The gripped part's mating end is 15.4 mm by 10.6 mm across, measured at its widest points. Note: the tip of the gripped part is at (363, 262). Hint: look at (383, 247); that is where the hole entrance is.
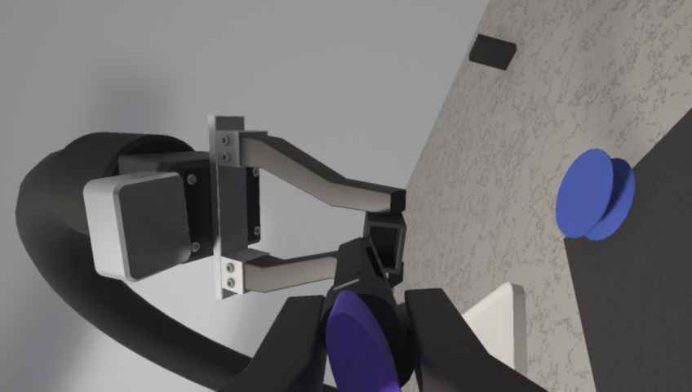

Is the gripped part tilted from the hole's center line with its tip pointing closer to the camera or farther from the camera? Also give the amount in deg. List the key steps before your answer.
Tip at (363, 262)
50 mm back along its center line: (366, 333)
If it were straight, that would be at (364, 352)
The difference has a component of 18.4 px closer to the camera
At about 4.28 px/mm, that's 18.4 / 4.28 = 4.3 mm
Its tail end leans asin(4.3 / 50) = 5° that way, so its tip points farther from the camera
=> Farther, 5°
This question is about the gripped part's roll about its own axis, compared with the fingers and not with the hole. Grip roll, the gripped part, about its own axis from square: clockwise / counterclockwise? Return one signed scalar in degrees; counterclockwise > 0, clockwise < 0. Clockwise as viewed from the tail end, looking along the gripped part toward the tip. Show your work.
Across its tip, its midline runs from (348, 267) to (377, 256)
Square in the fingers, that would run from (347, 263) to (379, 261)
So it's rolled about 18° counterclockwise
=> 18
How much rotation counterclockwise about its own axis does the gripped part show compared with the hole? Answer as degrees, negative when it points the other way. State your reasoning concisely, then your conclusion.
Across its tip, its midline runs from (348, 267) to (377, 256)
Matched to the hole, that would run from (347, 260) to (378, 263)
So it's rolled about 29° counterclockwise
=> 29
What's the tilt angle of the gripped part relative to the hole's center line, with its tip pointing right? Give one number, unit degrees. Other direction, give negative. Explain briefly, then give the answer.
Tip at (363, 262)
50 mm back along its center line: (366, 333)
If it were straight, that would be at (364, 352)
The difference has a component of 3.5 px right
At about 4.78 px/mm, that's 3.5 / 4.78 = 0.7 mm
Its tail end leans asin(0.7 / 50) = 1° that way, so its tip points left
=> -1
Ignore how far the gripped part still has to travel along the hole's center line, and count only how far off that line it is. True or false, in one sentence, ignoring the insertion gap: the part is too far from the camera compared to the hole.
False, it is not too far from the camera.
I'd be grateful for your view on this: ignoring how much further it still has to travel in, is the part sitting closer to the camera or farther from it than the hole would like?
closer
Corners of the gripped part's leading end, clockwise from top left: (340, 247), (369, 235), (386, 276), (357, 287)
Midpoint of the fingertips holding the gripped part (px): (366, 318)
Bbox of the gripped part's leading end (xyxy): [340, 235, 386, 287]
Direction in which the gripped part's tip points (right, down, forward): [0.03, -0.15, 0.99]
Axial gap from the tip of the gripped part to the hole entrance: 24.9 mm
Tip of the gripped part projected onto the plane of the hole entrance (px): (362, 236)
